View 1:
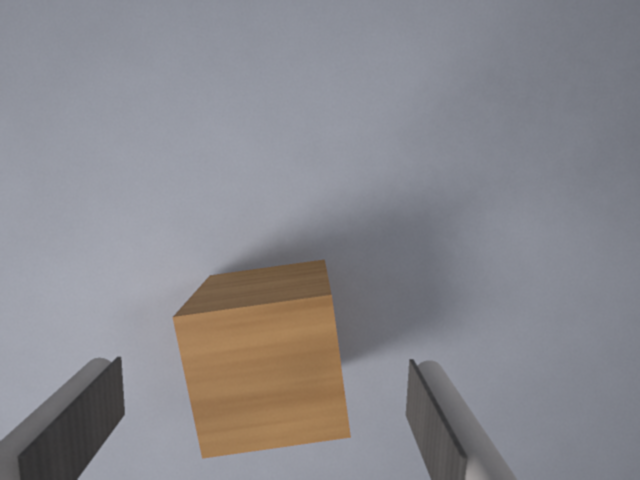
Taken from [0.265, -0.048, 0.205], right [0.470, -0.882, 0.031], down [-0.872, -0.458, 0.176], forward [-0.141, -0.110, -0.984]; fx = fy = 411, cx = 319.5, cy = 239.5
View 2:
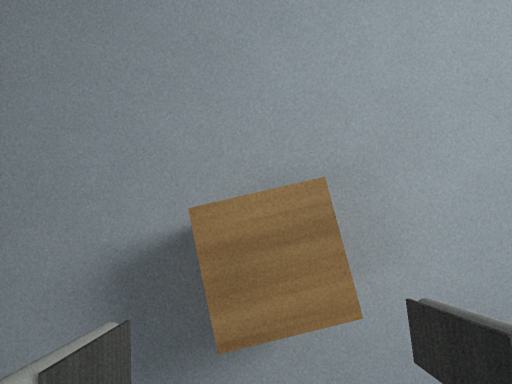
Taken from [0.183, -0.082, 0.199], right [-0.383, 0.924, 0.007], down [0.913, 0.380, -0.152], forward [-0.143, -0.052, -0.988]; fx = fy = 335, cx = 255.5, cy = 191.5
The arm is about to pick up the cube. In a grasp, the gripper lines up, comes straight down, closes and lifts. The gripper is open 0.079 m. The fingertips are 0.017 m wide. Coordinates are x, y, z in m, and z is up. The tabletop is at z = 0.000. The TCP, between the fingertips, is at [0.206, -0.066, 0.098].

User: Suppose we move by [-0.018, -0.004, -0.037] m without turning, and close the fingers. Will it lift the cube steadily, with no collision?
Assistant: No

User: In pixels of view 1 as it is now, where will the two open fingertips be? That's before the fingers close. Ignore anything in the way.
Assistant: [157, 379] and [368, 380]

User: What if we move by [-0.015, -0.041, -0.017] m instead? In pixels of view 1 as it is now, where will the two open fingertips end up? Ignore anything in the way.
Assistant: [242, 446] and [475, 447]

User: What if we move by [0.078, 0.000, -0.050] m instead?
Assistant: [268, 140] and [479, 146]
